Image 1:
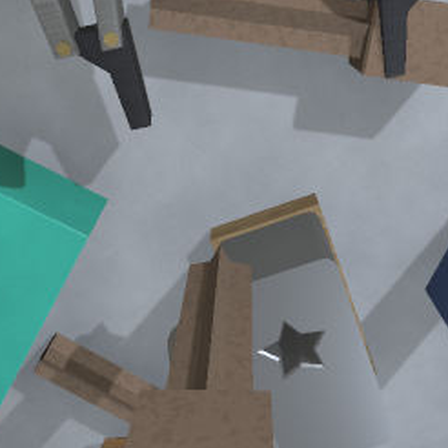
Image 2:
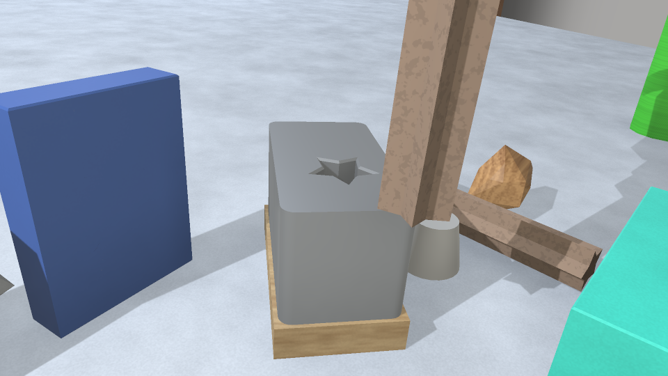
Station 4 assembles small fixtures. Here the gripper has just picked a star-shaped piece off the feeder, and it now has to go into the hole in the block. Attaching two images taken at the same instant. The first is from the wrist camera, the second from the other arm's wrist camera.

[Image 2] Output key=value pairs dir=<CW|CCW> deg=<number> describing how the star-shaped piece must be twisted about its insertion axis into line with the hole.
dir=CCW deg=20
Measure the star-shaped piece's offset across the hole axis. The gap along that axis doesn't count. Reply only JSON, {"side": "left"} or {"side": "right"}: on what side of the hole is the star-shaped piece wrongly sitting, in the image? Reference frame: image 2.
{"side": "right"}
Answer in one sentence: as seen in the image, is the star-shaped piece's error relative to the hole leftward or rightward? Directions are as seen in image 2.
Its error is rightward.
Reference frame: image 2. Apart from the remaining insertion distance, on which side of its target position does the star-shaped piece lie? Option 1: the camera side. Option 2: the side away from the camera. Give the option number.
1
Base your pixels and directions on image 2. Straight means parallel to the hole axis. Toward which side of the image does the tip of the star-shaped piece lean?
Left
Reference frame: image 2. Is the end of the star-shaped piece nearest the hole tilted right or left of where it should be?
left
